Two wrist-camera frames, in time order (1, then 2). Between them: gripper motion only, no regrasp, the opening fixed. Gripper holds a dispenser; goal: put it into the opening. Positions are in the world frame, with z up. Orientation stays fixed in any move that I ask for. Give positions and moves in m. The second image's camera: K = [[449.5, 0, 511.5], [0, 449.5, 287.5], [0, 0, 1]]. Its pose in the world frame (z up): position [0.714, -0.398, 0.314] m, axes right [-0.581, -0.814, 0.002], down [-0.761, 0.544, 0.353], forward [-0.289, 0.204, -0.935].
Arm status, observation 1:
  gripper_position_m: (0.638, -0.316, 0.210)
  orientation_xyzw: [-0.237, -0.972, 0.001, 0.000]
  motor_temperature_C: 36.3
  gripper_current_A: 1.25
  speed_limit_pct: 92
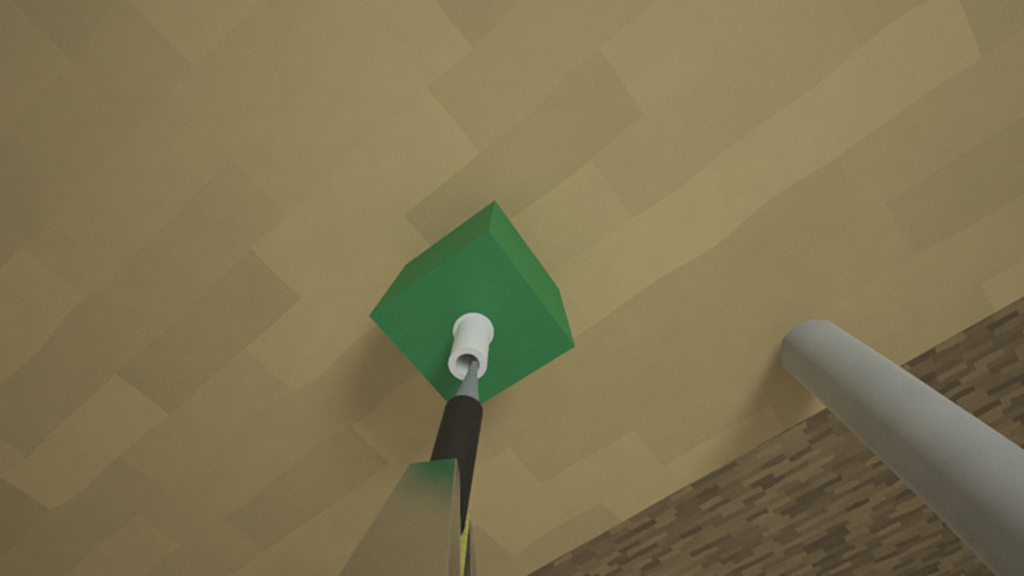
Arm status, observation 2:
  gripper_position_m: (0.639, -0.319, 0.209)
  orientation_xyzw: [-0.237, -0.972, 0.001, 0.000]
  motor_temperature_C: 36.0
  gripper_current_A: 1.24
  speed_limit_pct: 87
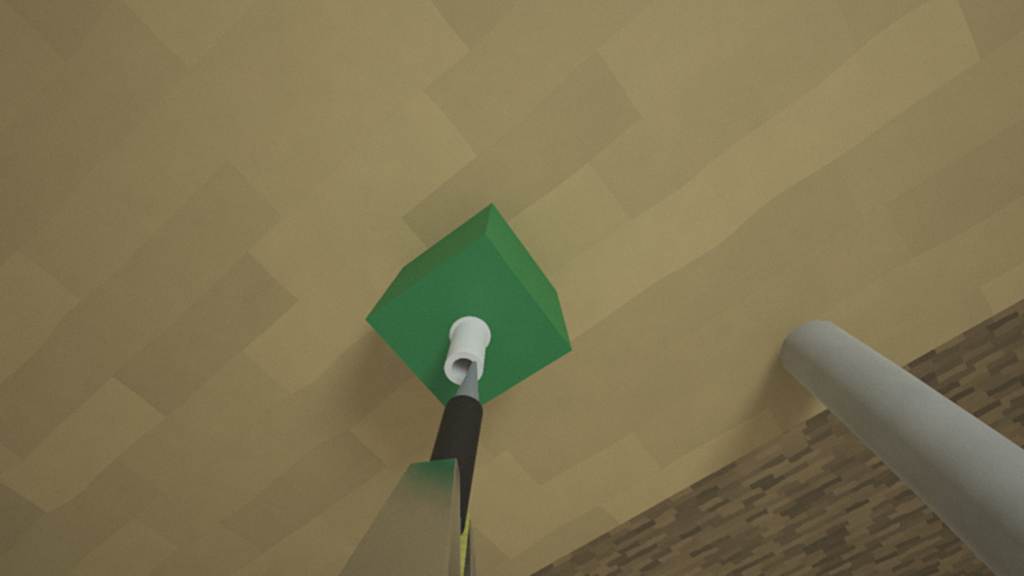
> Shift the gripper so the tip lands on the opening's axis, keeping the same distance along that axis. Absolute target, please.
(0.637, -0.310, 0.209)

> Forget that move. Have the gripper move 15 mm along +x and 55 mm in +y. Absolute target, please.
(0.654, -0.264, 0.209)

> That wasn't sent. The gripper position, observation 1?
(0.638, -0.316, 0.210)

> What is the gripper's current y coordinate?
-0.319 m
